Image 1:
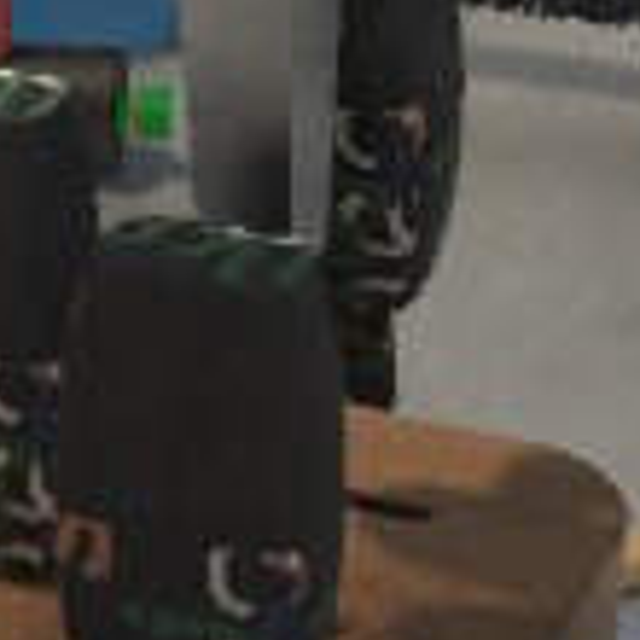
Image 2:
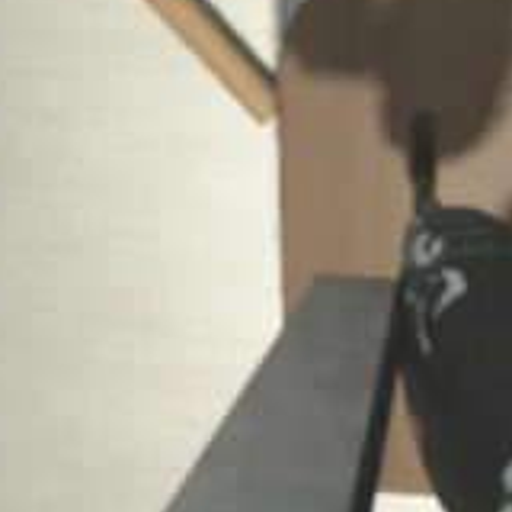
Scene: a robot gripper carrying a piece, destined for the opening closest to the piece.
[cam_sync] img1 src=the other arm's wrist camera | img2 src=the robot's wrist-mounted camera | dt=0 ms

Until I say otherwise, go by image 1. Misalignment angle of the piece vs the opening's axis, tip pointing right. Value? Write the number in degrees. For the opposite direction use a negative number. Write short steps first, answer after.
Tip at (348,397)
10 mm back along its center line: (340,286)
If it were straight, that would be at (354,265)
The difference has a component of 13.3 px left
At about 14.81 px/mm, that's 13.3 / 14.81 = 0.9 mm
Its rear end leans asin(0.9 / 10) = 5° that way, so its tip points right
Answer: 5
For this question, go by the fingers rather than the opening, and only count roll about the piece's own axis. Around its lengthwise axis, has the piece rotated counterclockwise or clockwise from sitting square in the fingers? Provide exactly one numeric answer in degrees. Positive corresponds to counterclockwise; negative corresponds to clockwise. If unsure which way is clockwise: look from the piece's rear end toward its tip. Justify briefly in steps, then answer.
Across its tip, its midline runs from (301,387) to (396,408)
Square in the fingers, that would run from (300,388) to (397,406)
So it's rolled about 2° clockwise
Answer: -2
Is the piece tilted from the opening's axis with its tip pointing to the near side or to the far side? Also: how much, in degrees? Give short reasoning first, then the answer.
If it were straight, the piece would be seen about 63° from end-on
It's seen about 48° from end-on
Its rear end leans 63 - 48 = 15° to the near side, so its tip points to the far side
Answer: Far side, 15 deg
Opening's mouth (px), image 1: (376,503)
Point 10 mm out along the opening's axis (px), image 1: (382,376)
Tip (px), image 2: (419,213)
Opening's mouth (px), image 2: (424,153)
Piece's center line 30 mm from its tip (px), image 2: (499,394)
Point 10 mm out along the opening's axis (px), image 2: (415,199)
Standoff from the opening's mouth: 8.1 mm
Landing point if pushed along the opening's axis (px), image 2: (426,176)
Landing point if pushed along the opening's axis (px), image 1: (344,499)
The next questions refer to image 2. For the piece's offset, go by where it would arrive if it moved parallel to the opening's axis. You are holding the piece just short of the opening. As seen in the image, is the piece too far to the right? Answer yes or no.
Yes
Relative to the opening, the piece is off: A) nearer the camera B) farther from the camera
B
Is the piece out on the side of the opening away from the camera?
Yes
